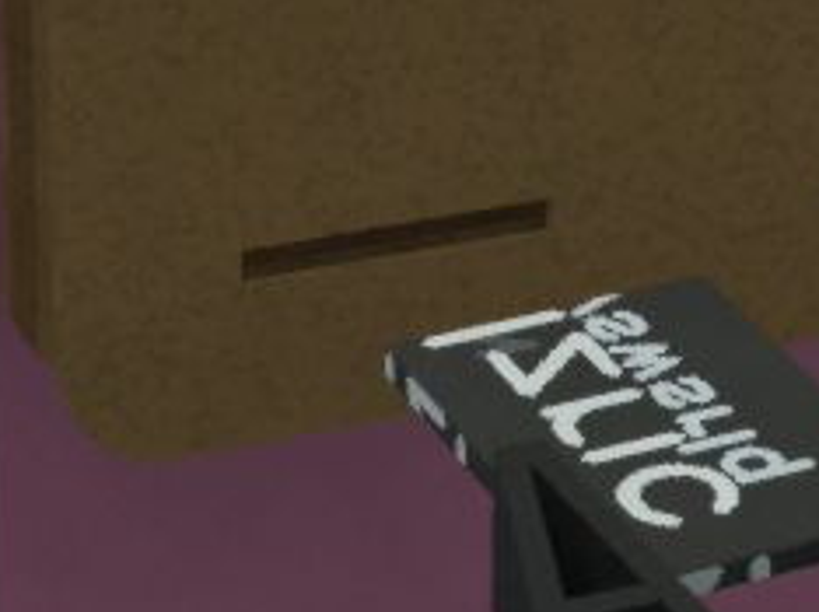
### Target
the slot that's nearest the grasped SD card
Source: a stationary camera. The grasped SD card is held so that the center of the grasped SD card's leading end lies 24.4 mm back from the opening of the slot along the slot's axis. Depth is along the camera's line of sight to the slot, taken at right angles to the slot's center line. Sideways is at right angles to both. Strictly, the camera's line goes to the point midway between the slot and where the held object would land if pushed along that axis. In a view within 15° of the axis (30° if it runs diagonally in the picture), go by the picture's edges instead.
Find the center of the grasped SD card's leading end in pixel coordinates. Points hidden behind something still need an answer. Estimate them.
(543, 321)
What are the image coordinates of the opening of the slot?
(397, 241)
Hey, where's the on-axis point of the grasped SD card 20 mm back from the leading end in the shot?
(683, 466)
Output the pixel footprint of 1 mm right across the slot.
13.5
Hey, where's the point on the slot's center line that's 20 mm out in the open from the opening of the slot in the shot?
(505, 370)
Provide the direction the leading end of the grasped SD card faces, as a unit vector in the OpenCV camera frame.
[-0.35, -0.41, 0.84]
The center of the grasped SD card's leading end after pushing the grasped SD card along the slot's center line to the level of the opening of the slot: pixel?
(408, 166)
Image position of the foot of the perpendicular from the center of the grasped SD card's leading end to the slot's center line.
(530, 400)
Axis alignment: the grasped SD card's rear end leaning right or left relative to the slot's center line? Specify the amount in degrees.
Right, 1.7°
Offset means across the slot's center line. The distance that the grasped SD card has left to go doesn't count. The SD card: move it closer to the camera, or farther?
Farther
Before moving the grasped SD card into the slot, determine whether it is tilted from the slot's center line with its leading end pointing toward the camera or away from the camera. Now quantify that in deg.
Toward, 1.4°
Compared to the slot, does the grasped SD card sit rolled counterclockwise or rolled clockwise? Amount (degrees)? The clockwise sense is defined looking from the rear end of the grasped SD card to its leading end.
Counterclockwise, 1.3°
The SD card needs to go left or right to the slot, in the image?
Left
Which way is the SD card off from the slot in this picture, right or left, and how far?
Right, 4.2 mm
